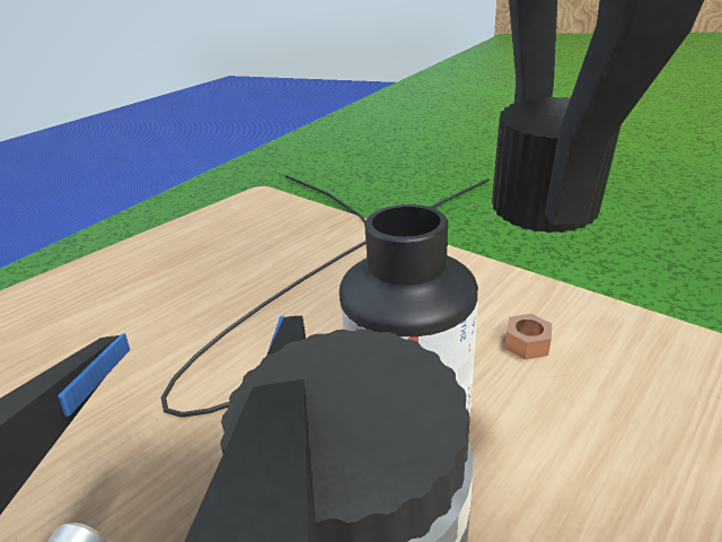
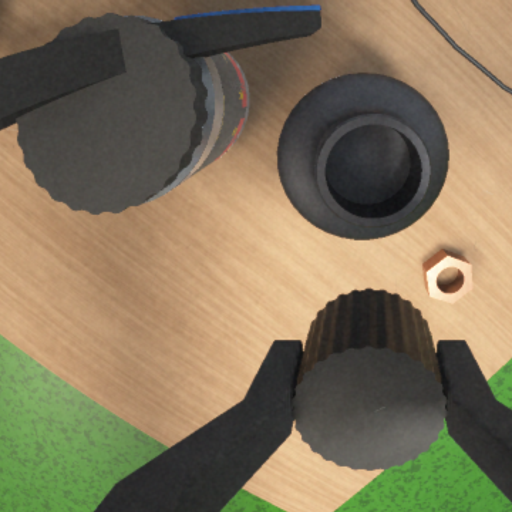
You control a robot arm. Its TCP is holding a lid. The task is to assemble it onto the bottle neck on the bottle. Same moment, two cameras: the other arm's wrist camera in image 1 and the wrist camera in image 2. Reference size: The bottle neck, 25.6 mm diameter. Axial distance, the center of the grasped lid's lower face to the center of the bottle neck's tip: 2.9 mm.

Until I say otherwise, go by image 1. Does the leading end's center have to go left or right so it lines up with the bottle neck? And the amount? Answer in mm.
left, 40.6 mm
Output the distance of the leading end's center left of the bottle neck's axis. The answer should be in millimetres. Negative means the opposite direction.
-40.6
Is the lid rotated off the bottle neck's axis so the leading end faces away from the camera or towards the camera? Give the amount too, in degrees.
away, 6 degrees
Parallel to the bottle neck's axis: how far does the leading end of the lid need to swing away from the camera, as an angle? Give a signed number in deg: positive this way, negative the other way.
-6
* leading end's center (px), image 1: (544, 204)
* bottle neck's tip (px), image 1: (405, 220)
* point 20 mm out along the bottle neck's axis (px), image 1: (404, 157)
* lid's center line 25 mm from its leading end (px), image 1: (557, 123)
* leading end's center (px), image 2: (369, 346)
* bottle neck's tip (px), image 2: (374, 172)
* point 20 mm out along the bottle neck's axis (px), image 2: (386, 189)
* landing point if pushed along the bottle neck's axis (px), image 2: (368, 340)
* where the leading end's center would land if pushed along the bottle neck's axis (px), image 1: (542, 213)
